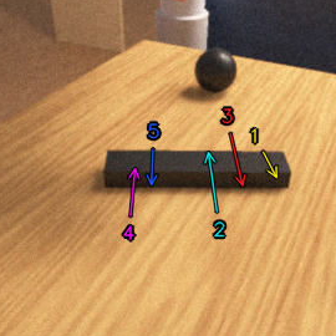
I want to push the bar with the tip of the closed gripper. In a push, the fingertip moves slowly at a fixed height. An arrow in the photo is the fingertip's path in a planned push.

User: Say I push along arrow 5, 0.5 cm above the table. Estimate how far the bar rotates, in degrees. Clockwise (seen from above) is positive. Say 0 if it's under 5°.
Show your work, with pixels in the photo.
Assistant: The push goes from [152, 148] to [151, 184].
In the photo, it goes mostly down.
The center of mass is at [196, 168].
The push's line passes left of the center of mass.
Pushing down, left of the center of mass, turns it counterclockwise.
Answer: -30
